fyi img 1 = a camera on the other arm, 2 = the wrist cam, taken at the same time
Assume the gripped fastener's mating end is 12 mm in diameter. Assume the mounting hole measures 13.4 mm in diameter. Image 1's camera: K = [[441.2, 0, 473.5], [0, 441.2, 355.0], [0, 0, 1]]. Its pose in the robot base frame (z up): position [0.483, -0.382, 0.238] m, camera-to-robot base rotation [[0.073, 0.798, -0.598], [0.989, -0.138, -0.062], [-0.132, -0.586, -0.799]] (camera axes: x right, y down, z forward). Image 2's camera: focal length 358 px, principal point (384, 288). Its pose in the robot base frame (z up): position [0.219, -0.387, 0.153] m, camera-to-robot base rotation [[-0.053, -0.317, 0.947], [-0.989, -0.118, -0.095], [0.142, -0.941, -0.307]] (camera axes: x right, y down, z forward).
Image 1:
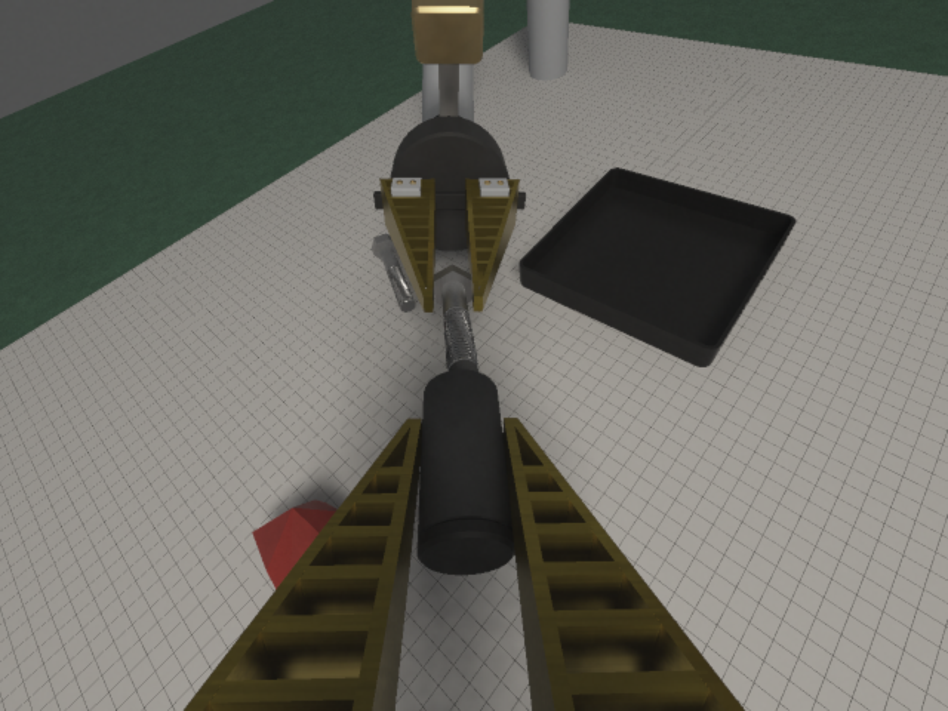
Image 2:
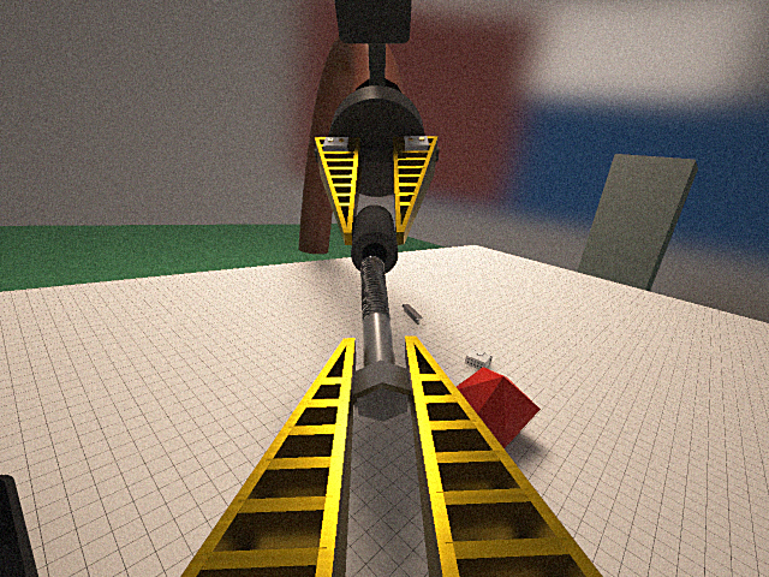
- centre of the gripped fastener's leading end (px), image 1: (463, 372)
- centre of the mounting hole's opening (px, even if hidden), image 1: (460, 394)
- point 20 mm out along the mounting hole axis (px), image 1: (459, 354)
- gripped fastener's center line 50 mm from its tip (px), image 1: (455, 309)
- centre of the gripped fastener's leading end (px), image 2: (372, 265)
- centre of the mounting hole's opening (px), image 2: (374, 255)
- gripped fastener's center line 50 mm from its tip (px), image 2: (377, 339)
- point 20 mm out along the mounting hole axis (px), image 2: (374, 271)
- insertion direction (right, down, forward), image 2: [-0.03, -0.47, 0.88]
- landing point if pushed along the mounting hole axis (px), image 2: (372, 256)
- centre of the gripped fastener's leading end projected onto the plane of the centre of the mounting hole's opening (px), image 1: (464, 396)

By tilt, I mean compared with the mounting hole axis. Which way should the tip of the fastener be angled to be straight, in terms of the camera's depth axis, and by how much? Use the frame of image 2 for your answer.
Away from the camera, 11°

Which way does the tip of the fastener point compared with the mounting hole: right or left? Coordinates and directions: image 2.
Left

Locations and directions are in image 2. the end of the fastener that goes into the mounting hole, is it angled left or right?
left

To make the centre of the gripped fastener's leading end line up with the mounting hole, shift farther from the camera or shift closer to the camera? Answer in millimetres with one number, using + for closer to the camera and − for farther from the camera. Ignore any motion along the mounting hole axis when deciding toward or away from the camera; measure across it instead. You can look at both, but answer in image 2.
1
